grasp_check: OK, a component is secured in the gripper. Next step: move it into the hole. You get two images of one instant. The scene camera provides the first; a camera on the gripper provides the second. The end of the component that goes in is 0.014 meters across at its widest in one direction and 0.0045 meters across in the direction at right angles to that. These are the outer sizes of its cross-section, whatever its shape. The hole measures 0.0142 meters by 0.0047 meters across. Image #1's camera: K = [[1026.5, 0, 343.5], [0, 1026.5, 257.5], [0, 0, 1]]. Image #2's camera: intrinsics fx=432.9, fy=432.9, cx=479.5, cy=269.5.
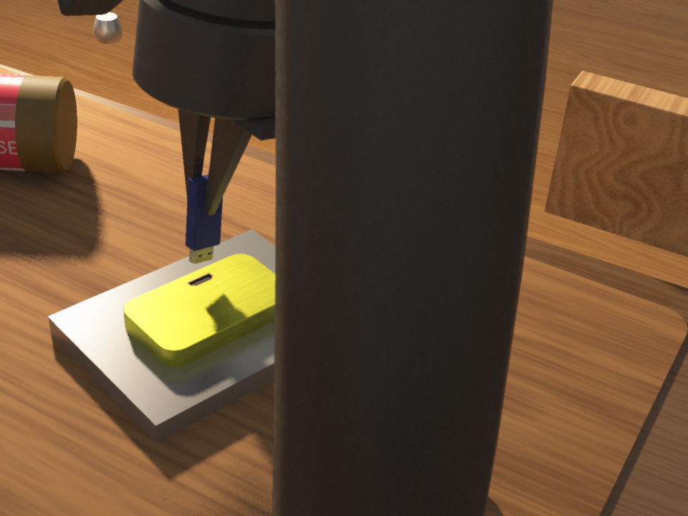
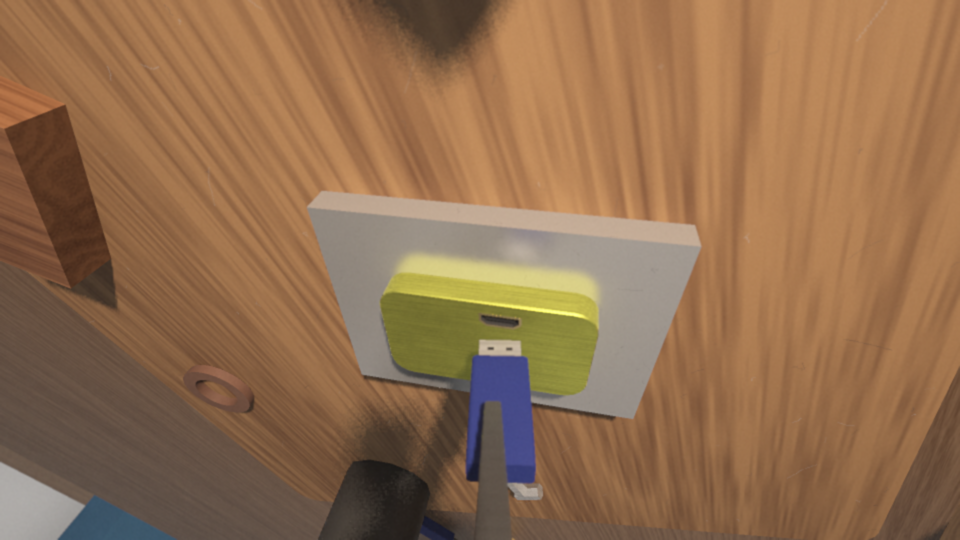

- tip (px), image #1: [202, 260]
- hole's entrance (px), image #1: [200, 280]
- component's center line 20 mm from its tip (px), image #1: [203, 226]
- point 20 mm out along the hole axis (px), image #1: [200, 250]
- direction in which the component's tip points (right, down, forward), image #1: [-0.10, 0.90, 0.42]
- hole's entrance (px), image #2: [499, 321]
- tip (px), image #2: [499, 344]
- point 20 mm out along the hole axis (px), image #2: [490, 364]
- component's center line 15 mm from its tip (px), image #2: [499, 377]
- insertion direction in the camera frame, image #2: [0.20, -0.64, 0.74]
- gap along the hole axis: 11.8 mm
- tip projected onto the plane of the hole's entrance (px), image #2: [505, 320]
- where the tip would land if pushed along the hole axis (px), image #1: [202, 277]

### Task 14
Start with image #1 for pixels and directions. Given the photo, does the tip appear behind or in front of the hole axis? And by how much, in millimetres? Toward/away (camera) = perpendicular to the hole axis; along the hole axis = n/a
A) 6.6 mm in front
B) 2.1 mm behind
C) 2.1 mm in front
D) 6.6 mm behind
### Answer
B

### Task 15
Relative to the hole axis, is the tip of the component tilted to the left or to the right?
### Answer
left

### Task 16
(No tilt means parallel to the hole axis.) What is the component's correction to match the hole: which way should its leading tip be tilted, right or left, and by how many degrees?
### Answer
Right, 4 degrees

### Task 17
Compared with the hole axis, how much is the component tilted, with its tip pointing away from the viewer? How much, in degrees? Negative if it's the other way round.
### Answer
-11

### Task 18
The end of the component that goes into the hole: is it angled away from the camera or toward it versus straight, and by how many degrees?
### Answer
Toward the camera, 11°

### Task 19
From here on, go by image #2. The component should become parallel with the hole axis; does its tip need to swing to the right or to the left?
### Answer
right

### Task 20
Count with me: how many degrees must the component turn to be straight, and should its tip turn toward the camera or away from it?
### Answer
8 degrees, toward the camera.

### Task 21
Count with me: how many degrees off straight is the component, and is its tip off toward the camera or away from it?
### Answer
8 degrees, away from the camera.

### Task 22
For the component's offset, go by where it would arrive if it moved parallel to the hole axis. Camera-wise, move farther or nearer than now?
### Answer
Farther
